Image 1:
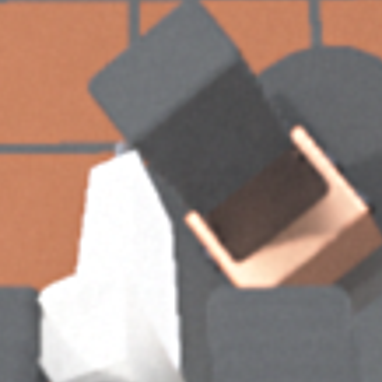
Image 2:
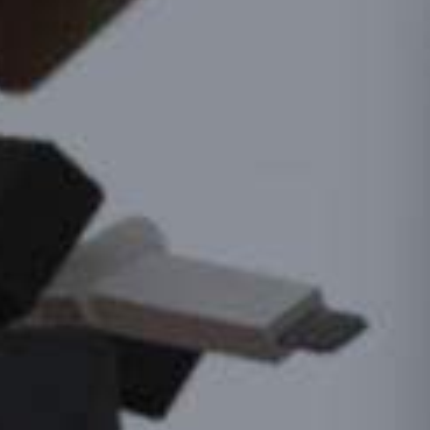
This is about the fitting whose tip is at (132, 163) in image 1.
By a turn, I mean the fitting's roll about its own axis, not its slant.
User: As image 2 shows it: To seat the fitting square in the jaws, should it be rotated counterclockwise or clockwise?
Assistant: counterclockwise
